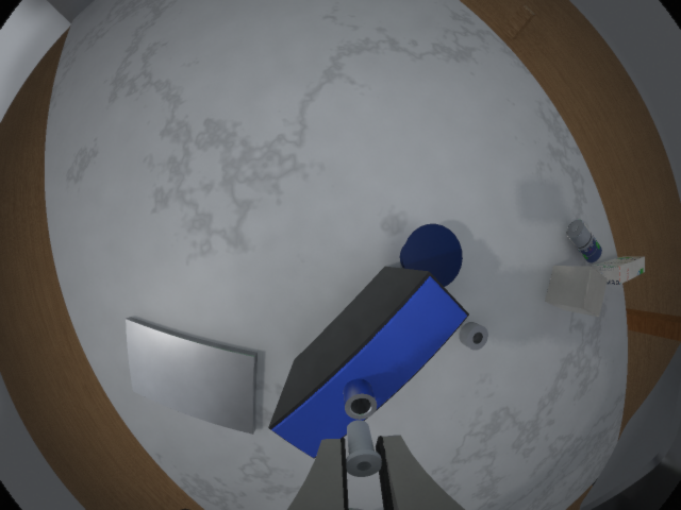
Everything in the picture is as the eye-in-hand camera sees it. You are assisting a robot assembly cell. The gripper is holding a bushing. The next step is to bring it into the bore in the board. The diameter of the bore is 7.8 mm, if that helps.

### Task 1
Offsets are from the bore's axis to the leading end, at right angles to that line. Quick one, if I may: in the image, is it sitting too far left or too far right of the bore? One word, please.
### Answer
left

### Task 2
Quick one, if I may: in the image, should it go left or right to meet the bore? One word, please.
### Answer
right

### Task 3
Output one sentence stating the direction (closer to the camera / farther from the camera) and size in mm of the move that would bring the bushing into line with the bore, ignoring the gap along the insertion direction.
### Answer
Move it 2.1 mm farther from the camera.

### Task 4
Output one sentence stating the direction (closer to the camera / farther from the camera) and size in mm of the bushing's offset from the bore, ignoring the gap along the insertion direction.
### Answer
The bushing is 2.1 mm closer to the camera.
